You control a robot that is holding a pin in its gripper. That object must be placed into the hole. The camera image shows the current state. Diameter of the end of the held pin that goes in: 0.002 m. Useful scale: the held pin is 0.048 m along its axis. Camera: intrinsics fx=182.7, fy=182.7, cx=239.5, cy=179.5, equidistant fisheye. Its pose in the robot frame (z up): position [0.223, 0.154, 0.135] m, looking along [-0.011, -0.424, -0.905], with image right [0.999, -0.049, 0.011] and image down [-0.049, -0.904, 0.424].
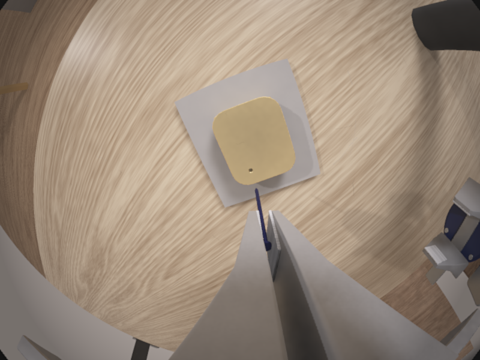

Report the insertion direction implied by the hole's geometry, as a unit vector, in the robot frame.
[0.00, 0.00, -1.00]

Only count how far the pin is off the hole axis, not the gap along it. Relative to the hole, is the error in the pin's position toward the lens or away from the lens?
Away from the lens

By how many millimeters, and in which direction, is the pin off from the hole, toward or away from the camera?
3.2 mm away from the camera

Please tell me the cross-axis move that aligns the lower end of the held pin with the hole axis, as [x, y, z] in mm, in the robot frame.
[-1.7, 2.9, 0.0]

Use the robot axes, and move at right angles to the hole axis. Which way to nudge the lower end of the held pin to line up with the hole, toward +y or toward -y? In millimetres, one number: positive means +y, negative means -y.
2.9

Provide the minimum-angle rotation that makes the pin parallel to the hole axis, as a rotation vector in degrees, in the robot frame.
[1, 1, 0]

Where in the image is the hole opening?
[250, 170]

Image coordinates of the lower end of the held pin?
[256, 188]

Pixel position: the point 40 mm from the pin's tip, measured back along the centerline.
[263, 233]

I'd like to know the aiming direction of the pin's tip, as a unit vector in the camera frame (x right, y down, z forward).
[0.00, -0.41, 0.91]

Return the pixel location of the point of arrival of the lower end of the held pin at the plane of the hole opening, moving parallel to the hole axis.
[253, 174]

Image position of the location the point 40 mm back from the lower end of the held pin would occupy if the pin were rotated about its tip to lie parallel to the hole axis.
[264, 234]
